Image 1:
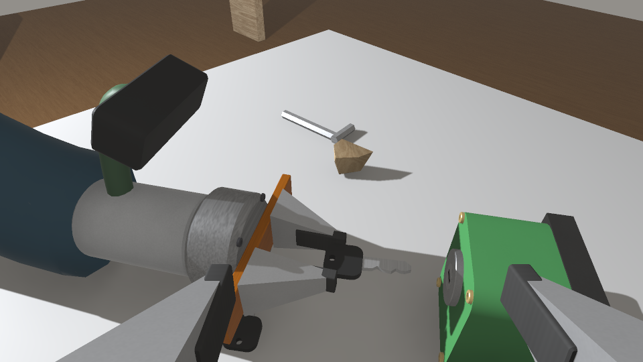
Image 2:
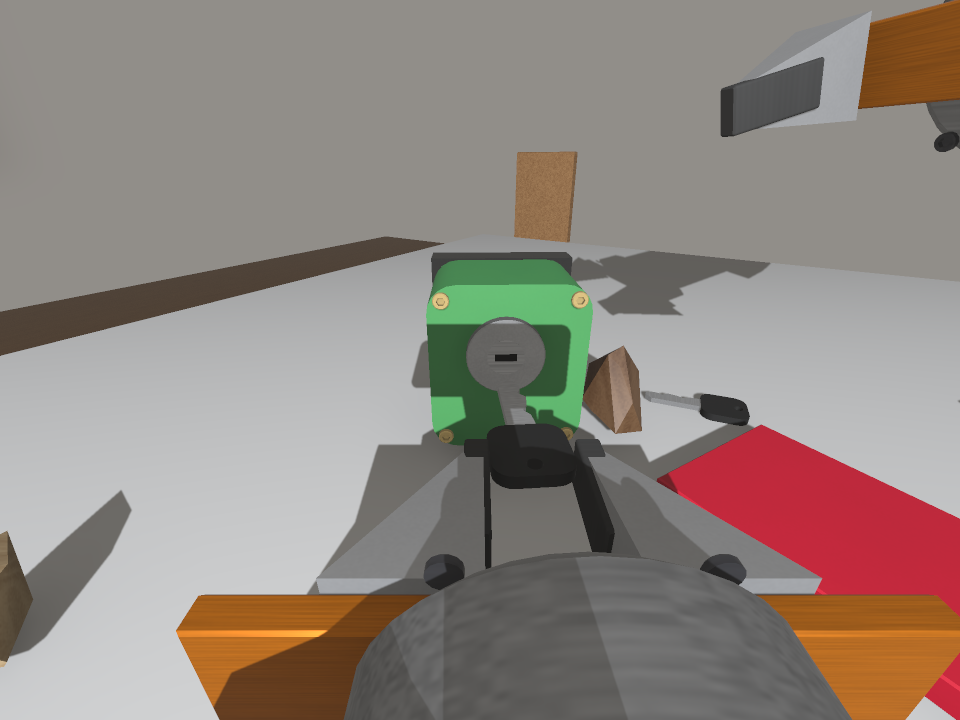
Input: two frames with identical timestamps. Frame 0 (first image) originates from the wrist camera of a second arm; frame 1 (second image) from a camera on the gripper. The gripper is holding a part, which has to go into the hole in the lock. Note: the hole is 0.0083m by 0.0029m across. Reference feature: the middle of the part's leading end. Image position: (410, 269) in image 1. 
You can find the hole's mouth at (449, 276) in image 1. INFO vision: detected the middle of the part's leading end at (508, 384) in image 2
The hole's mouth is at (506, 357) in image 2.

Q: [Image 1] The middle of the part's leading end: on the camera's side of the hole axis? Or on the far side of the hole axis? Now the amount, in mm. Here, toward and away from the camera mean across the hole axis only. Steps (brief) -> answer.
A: Image 1: leading end at (410, 269), hole at (449, 276)
Image 2: leading end at (508, 384), hole at (506, 357)
Let g be the gap along the axis, d the offset away from image 1's camera, and s the offset downward in image 1
s ≈ -0.4 mm
In image 1 it looks 19.6 mm out along the axis: 0.98 g + 0.2 d = 19.6
In image 2 it looks -0.9 mm across the axis (right is positive): -0.77 d + 0.64 s = -0.9
Solving: g = 19.8 mm, d = 0.8 mm
So: Far side, 0.8 mm
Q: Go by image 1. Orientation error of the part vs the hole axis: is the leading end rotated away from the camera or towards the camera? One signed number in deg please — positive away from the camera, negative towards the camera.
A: 2
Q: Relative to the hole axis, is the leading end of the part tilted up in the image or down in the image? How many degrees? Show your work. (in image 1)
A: Leading end at (410, 269)
30 mm back along its center line: (355, 262)
If it were straight, that would be at (355, 260)
The difference has a component of 2.3 px down in the image
At about 1.86 px/mm, that's 2.3 / 1.86 = 1.2 mm
Its back end leans asin(1.2 / 30) = 2° that way, so its leading end points up in the image
So: Up, 2°
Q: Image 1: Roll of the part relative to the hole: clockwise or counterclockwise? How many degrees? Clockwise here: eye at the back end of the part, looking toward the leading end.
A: 0°
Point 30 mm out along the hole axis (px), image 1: (391, 266)
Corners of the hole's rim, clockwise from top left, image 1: (449, 268), (450, 281), (448, 284), (448, 271)
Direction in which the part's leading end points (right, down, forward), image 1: [0.99, 0.10, -0.10]
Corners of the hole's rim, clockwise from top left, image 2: (494, 354), (517, 354), (516, 361), (494, 361)
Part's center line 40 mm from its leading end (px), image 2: (532, 462)
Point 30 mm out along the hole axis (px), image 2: (514, 399)
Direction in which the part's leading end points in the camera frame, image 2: [-0.08, -0.43, 0.90]
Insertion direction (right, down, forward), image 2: [-0.03, -0.43, 0.90]
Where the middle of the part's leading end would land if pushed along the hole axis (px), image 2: (503, 358)
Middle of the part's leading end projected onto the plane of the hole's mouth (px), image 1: (448, 275)
